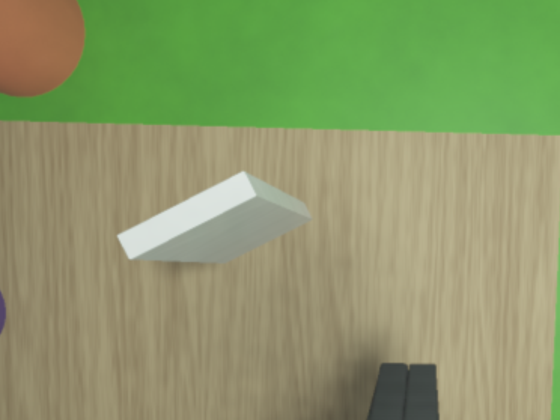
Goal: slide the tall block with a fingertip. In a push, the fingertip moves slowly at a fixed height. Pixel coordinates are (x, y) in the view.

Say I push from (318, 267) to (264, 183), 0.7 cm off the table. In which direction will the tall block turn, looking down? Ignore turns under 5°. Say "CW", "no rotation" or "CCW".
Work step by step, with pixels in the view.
In the view, it goes mostly up.
The center of mass is at (232, 226). Projected to the push's height, it's at (260, 232).
The push's line passes right of the center of mass.
Pushing up, right of the center of mass, turns it counterclockwise.
Answer: CCW
